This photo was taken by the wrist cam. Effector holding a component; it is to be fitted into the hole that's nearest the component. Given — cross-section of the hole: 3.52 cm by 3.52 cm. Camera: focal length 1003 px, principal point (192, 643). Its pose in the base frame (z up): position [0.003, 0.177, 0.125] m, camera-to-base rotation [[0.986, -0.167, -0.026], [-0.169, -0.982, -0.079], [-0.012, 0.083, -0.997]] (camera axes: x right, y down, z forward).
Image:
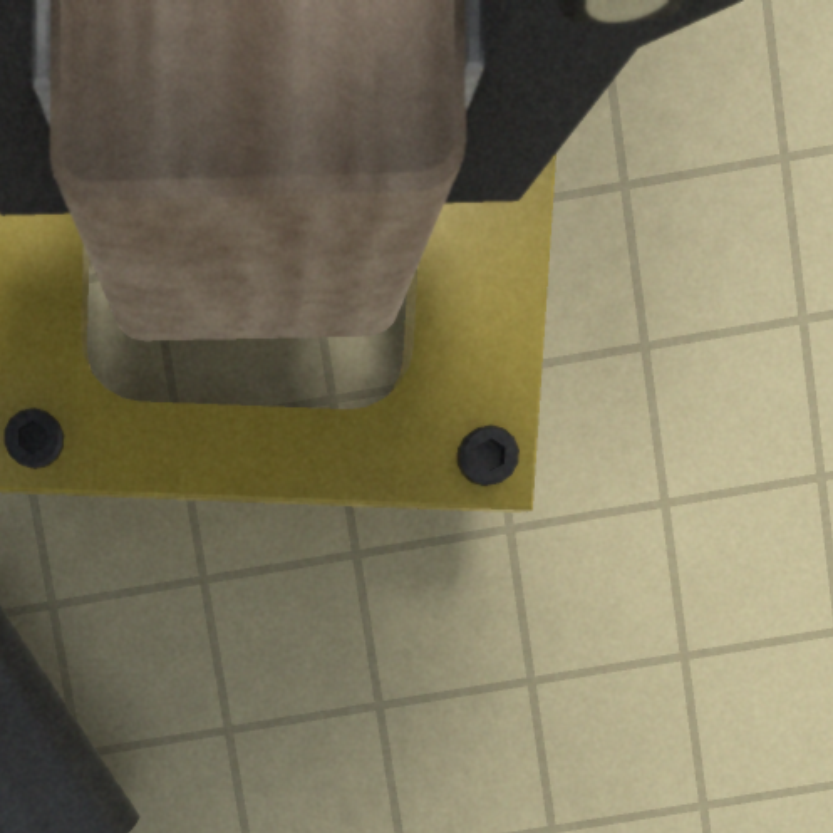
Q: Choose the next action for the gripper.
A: Tilt the component's top 4° right and 5° toward the camera, pivoting on its bottom. Twist it 2° clockwise, as seen from its top. Then push it straight in.
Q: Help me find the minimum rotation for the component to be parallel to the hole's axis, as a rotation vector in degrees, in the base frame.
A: [6, 2, 0]
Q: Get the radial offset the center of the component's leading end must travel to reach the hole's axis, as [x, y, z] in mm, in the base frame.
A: [-0.3, -1.1, 0.0]
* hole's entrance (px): (251, 234)
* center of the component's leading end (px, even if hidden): (255, 200)
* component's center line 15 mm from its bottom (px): (255, 119)
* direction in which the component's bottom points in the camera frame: [0.06, 0.01, 1.00]
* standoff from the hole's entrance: 7 mm
